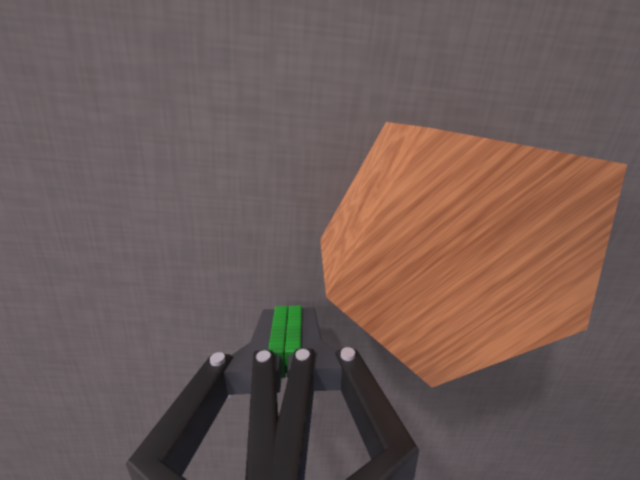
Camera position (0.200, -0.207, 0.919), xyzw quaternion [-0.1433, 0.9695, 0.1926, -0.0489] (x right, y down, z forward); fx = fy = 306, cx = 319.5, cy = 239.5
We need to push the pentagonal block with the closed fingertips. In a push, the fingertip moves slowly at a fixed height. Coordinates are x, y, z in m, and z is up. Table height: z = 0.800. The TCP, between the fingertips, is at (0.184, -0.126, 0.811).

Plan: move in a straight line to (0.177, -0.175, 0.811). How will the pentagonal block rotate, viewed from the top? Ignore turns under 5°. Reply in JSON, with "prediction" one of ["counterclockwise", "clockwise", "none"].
{"prediction": "clockwise"}

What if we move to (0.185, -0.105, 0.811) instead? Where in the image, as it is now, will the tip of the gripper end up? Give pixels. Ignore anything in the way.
(275, 355)

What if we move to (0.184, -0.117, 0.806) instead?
(284, 328)
